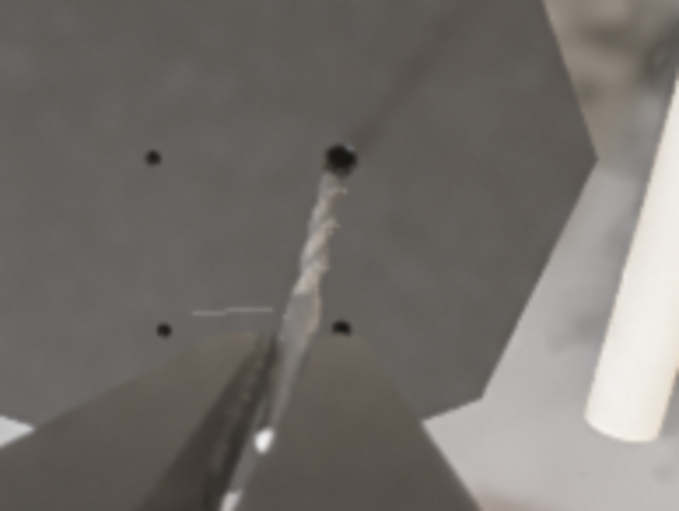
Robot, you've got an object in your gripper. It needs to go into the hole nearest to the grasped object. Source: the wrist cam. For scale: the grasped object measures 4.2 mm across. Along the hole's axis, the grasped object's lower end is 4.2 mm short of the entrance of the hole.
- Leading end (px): [334, 183]
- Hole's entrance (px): [340, 161]
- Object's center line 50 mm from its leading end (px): [289, 377]
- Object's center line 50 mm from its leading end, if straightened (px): [315, 290]
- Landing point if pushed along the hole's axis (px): [335, 176]
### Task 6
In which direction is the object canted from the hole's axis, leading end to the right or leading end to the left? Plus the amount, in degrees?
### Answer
Right, 4 degrees
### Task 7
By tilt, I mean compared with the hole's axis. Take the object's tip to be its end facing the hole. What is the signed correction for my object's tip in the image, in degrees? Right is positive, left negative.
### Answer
-4°
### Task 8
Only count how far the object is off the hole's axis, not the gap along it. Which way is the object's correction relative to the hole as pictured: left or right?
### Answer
Right
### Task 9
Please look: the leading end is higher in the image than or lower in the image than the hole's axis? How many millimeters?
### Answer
Lower, 2 mm
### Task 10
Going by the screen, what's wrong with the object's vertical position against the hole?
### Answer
It's low
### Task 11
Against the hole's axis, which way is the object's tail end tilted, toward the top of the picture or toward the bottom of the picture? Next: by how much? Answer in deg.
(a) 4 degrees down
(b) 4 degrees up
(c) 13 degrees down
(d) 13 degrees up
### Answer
c
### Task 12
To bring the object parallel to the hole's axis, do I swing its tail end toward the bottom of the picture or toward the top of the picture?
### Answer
Up
